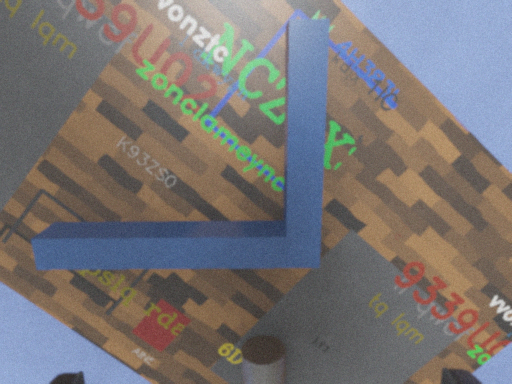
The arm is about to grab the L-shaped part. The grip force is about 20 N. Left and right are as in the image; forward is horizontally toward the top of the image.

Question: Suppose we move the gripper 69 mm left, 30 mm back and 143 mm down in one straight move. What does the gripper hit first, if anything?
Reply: The L-shaped part

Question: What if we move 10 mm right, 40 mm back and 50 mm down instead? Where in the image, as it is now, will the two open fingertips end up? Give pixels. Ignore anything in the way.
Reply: (183, 367) and (393, 365)

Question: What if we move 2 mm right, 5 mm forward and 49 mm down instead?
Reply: (152, 261) and (383, 258)

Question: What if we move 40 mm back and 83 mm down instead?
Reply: (174, 315) and (346, 313)

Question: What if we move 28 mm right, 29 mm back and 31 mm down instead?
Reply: (225, 380) and (472, 378)

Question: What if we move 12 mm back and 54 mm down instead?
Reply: (152, 295) and (368, 292)
